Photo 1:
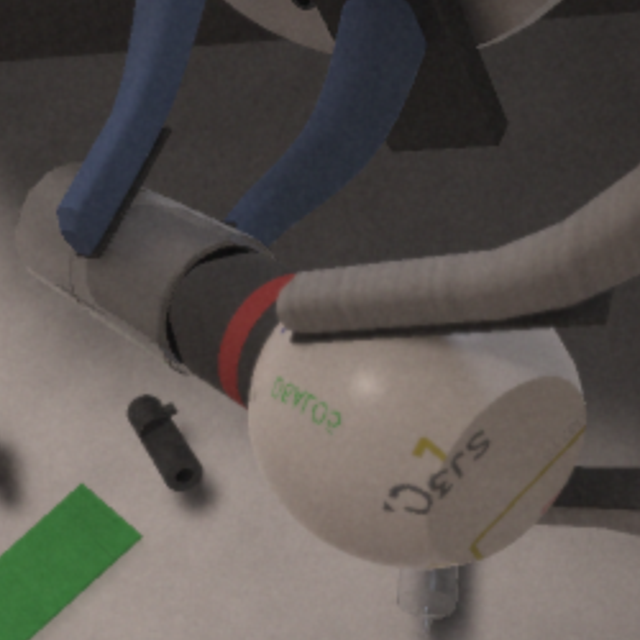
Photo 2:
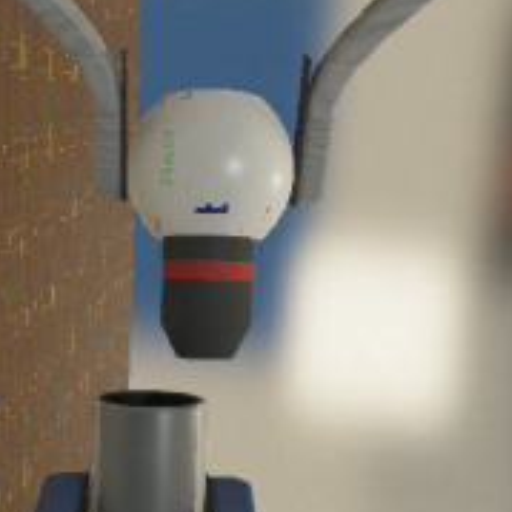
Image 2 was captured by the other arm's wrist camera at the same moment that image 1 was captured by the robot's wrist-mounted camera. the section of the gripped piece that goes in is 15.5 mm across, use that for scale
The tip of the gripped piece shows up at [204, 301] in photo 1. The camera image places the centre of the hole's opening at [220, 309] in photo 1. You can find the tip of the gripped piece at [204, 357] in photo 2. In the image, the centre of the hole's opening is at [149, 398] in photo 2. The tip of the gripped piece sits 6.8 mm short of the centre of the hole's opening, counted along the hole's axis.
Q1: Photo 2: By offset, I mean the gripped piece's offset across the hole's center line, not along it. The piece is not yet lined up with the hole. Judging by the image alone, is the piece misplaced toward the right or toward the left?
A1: Toward the right

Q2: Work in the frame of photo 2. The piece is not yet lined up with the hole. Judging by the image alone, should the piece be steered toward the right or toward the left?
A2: Toward the left

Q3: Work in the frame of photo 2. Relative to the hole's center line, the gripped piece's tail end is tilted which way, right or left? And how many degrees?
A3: 0.1° left
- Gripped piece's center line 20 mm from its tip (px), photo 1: [319, 366]
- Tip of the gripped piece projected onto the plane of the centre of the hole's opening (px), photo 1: [171, 282]
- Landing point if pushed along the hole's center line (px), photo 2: [203, 397]

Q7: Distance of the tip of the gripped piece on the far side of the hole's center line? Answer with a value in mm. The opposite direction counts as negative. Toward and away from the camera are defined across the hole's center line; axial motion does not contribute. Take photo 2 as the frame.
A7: +3.0
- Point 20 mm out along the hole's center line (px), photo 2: [153, 278]
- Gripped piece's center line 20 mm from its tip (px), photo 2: [207, 240]

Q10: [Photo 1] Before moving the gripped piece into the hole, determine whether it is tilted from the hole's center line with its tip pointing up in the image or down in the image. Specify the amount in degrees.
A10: 0.0°
